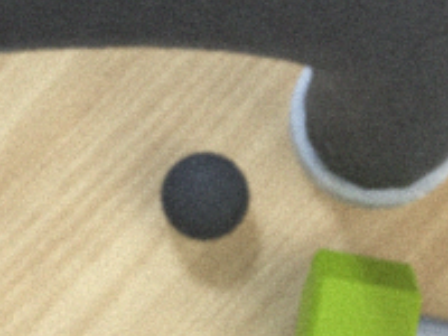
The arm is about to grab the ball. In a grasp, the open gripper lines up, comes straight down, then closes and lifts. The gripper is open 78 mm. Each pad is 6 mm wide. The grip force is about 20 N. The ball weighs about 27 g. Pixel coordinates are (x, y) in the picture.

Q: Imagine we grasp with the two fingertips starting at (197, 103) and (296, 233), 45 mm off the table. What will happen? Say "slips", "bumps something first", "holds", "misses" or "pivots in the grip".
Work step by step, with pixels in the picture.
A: Way in: clear.
Between the pads: nothing. They close 11 mm short of it.
Answer: misses
